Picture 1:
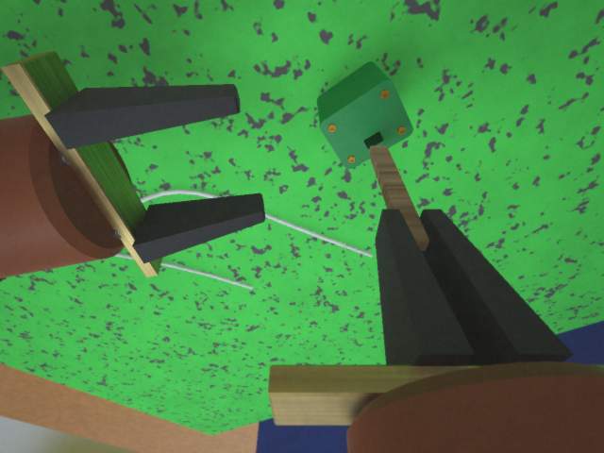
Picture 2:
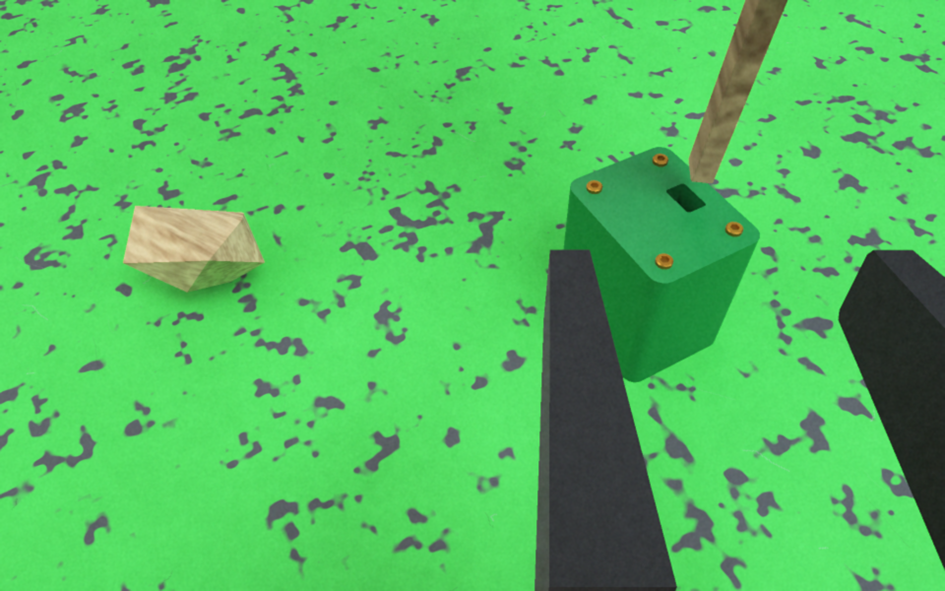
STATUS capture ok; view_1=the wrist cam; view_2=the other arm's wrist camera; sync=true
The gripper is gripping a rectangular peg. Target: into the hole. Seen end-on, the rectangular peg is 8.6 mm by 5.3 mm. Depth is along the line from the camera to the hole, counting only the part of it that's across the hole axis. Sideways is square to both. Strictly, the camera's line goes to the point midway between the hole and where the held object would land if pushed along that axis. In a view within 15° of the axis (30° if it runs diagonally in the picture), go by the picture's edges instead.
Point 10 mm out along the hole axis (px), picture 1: (377, 148)
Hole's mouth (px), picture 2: (685, 197)
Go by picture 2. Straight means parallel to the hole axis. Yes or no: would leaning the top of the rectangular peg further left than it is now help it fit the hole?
yes
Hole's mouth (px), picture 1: (373, 140)
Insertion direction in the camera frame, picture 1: [0.00, -0.63, 0.78]
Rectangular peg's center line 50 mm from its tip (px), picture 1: (402, 213)
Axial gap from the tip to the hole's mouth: 8.2 mm
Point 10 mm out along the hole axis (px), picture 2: (694, 167)
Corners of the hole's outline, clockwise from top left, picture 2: (664, 190), (683, 182), (707, 204), (688, 213)
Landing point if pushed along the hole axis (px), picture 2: (692, 195)
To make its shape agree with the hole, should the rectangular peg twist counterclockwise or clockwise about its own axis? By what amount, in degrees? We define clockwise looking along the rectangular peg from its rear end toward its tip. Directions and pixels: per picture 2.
Counterclockwise, 34 deg
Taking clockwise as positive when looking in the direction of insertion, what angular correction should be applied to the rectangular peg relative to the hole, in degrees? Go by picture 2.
-34°
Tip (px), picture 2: (700, 171)
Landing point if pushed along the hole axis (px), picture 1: (374, 143)
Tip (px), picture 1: (377, 150)
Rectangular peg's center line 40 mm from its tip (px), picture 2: (758, 19)
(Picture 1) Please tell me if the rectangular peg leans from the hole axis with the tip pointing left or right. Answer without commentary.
Right
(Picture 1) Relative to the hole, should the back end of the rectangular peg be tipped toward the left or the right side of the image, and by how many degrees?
Toward the right side, 2 degrees
